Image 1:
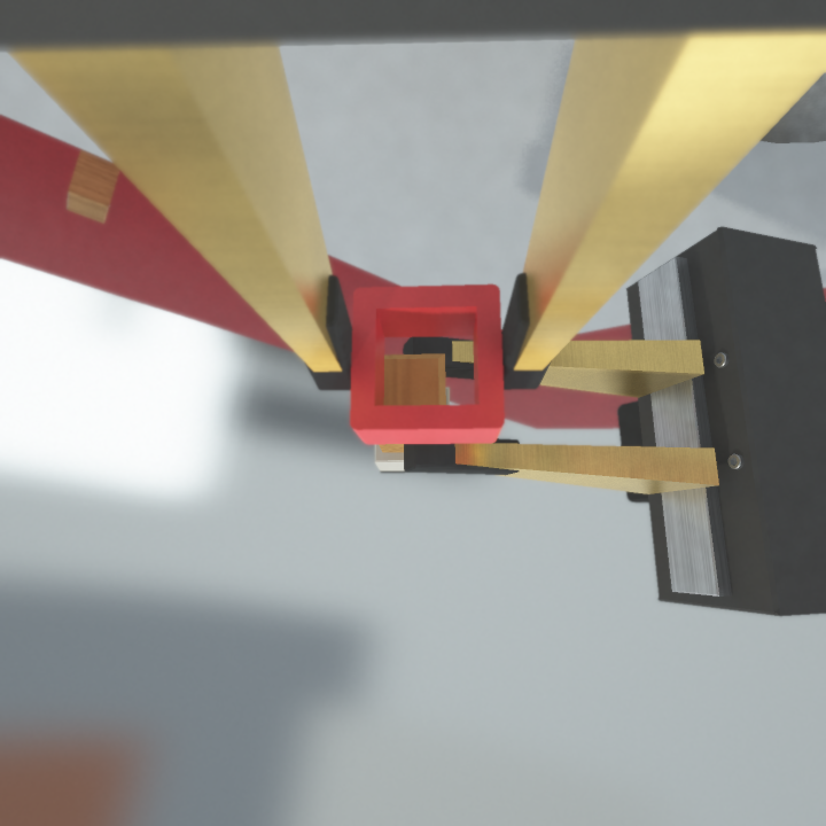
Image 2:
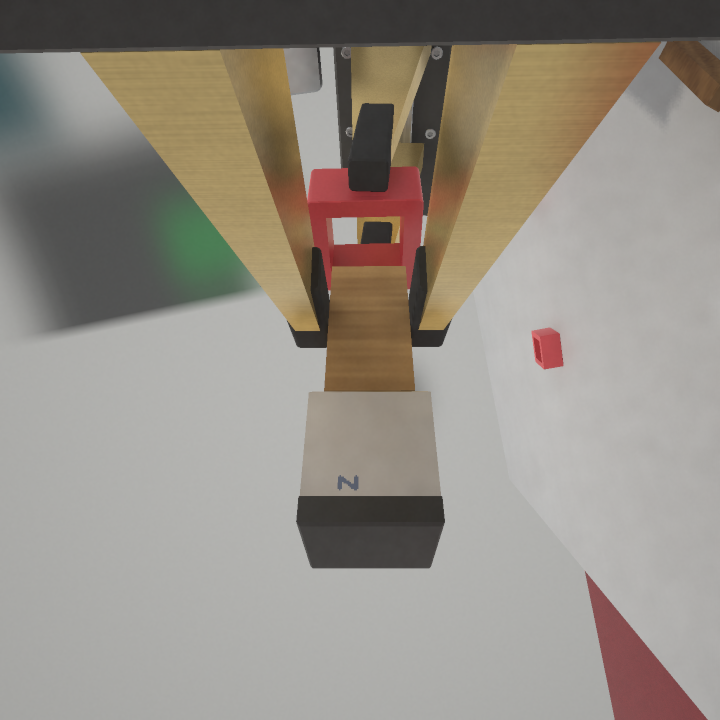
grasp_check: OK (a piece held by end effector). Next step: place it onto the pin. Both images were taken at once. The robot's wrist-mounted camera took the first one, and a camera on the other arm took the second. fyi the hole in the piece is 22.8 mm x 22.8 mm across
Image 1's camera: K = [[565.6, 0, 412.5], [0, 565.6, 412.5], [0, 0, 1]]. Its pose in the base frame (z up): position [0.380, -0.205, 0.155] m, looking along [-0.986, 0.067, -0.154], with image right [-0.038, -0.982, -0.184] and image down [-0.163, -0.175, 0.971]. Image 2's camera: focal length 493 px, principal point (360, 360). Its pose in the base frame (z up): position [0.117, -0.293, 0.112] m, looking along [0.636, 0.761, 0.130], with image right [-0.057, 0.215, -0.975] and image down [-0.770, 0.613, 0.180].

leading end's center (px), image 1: (428, 379)
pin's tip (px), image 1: (407, 388)
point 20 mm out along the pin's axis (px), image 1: (405, 365)
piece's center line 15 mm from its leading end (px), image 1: (426, 360)
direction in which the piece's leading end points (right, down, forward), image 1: [0.06, 0.23, 0.97]
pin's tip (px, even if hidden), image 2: (368, 288)
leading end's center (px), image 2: (365, 249)
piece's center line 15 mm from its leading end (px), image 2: (365, 221)
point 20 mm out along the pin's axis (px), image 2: (368, 246)
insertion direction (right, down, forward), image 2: [-0.01, 0.78, -0.63]
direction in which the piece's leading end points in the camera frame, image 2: [-0.01, 0.76, -0.65]
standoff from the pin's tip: 11 mm
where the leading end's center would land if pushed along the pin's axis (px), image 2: (365, 274)
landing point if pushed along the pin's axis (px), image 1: (428, 390)
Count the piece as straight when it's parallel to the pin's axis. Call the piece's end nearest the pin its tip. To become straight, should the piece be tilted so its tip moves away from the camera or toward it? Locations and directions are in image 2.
It should be tilted so its tip moves away from the camera.
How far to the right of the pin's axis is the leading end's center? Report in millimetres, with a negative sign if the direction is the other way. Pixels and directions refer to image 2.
-1
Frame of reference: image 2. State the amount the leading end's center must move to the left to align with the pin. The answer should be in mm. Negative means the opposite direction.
-1
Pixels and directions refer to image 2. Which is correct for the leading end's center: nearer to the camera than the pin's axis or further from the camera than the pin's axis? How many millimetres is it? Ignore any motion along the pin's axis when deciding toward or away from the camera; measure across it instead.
nearer, 6 mm
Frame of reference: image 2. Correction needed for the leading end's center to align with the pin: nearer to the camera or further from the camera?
further
